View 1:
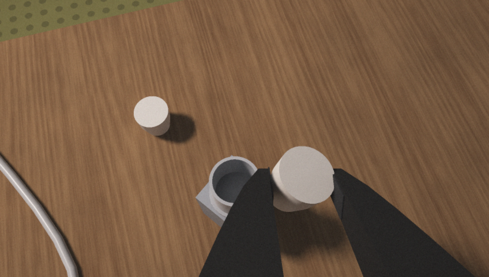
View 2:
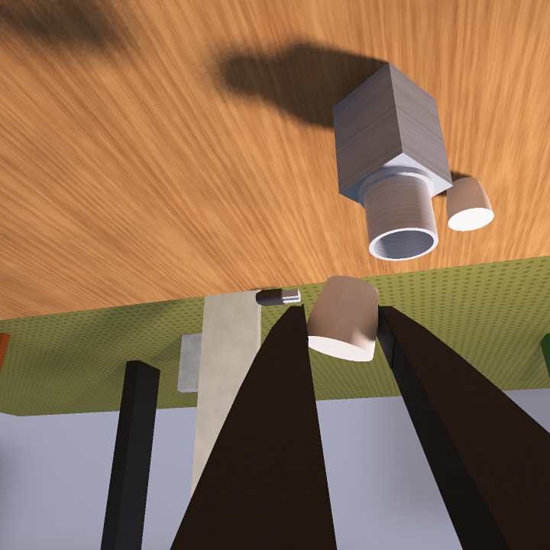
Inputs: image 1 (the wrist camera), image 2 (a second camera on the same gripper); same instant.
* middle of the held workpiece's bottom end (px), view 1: (285, 191)
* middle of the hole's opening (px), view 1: (234, 180)
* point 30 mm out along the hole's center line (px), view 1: (233, 163)
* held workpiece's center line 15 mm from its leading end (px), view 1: (298, 181)
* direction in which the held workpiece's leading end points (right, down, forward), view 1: [-0.29, 0.43, 0.86]
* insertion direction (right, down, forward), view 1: [0.00, 0.37, 0.93]
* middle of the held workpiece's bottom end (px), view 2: (352, 287)
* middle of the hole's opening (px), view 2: (403, 245)
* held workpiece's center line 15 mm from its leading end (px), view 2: (342, 325)
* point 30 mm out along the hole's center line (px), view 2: (412, 314)
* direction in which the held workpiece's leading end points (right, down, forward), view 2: [0.29, -0.89, 0.35]
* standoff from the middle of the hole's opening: 0.024 m
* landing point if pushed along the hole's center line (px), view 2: (347, 230)
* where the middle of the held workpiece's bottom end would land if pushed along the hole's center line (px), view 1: (281, 202)

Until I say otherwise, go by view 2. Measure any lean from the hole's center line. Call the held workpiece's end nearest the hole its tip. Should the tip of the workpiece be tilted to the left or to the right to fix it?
The tip should be tilted to the left.

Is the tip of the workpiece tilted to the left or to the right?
The tip is tilted to the right.

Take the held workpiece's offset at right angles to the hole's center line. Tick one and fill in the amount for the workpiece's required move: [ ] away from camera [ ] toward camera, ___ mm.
Away from camera, 18 mm

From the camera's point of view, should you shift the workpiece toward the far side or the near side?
The far side

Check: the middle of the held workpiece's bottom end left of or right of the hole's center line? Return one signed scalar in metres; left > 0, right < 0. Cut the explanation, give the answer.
0.021

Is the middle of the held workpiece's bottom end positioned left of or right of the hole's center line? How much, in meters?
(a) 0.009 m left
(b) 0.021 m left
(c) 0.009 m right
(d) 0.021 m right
b
